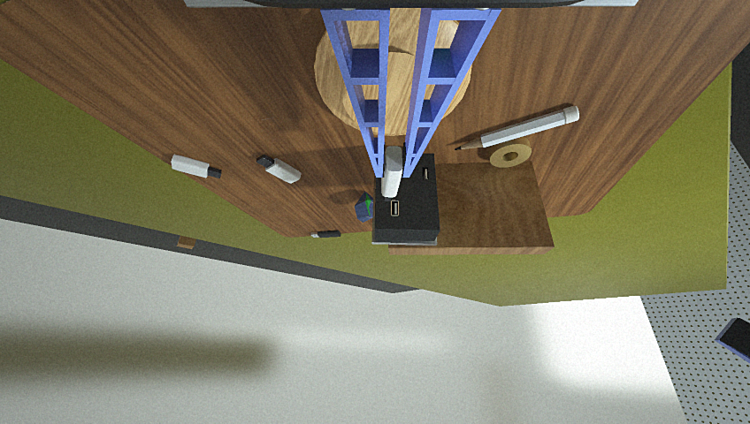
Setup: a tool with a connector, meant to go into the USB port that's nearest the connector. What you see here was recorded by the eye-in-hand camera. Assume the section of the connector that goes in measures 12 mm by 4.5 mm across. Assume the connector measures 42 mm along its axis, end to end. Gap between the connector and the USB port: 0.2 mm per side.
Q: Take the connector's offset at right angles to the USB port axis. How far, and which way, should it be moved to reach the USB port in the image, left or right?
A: 6.7 mm right
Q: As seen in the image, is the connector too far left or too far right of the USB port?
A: Too far left
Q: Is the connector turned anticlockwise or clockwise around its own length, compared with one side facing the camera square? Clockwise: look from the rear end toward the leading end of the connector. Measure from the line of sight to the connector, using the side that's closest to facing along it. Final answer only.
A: Anticlockwise
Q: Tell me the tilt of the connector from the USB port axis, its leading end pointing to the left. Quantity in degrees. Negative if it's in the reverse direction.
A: 3
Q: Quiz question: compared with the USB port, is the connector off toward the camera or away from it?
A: Toward it
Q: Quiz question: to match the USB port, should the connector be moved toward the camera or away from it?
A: Away from it
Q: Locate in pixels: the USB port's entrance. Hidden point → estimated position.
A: (394, 207)
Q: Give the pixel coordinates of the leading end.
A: (387, 194)
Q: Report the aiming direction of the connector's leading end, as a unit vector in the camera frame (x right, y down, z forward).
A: [-0.05, 0.42, 0.91]
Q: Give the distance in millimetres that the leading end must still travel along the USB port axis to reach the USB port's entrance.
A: 25.5 mm
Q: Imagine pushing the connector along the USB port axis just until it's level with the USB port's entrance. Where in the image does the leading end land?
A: (386, 210)
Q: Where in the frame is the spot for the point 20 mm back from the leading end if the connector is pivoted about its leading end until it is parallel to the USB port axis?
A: (388, 178)
